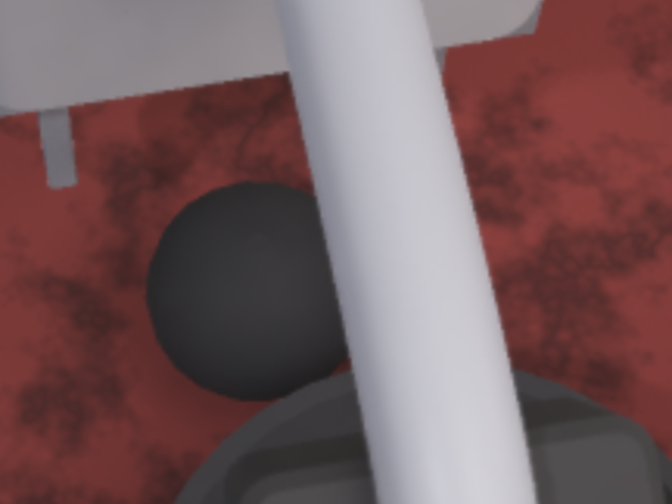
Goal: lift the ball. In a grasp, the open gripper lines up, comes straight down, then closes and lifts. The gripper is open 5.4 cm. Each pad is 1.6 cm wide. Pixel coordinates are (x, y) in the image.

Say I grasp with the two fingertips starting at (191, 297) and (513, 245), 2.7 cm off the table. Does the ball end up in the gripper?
No.
